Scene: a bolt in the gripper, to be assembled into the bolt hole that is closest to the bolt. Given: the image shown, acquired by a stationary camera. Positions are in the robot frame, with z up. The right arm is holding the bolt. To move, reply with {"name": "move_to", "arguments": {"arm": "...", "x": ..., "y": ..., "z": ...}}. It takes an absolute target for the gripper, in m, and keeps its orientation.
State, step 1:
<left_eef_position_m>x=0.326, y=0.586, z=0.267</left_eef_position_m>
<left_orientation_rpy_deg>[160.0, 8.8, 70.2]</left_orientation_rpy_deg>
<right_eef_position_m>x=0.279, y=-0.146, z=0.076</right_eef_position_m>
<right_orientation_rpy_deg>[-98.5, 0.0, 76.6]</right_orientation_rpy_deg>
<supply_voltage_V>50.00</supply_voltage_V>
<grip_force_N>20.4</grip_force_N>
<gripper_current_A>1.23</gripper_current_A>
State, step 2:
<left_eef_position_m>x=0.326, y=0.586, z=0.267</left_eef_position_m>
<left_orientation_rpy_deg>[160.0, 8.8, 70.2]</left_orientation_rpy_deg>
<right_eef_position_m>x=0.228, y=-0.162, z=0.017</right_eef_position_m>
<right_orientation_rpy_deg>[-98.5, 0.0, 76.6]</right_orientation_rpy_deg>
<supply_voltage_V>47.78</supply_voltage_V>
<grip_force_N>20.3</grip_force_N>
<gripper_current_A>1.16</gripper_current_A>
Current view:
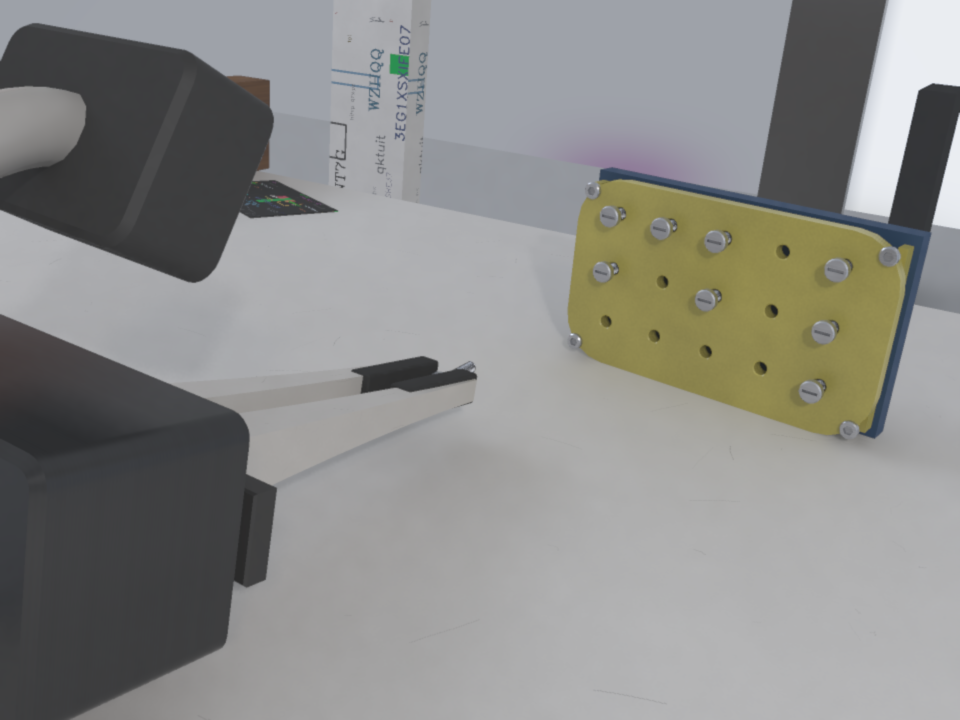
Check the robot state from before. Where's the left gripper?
x=0.326, y=0.586, z=0.267

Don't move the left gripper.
{"name": "move_to", "arguments": {"arm": "left", "x": 0.326, "y": 0.586, "z": 0.267}}
